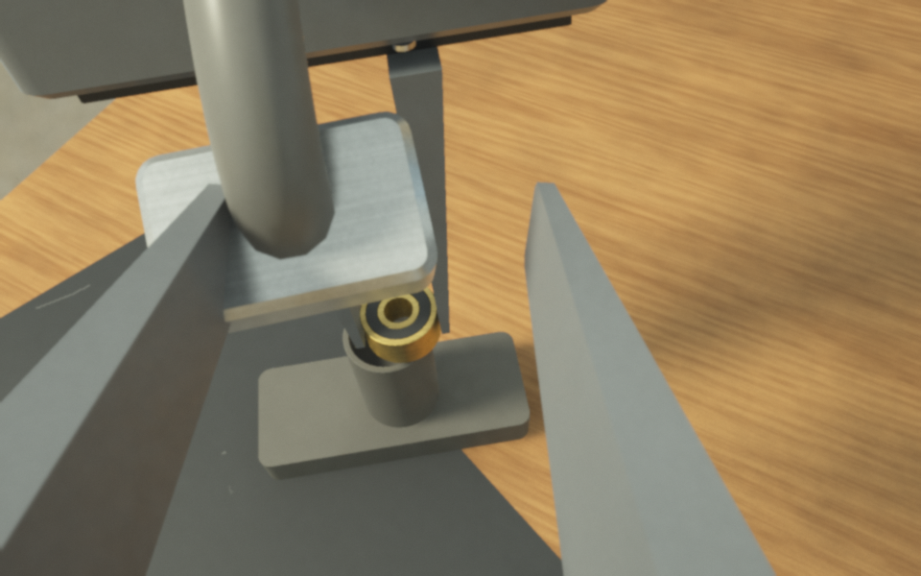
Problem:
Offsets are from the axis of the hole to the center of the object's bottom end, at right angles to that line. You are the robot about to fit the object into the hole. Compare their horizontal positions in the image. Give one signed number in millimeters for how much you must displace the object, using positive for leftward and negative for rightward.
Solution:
+6 mm
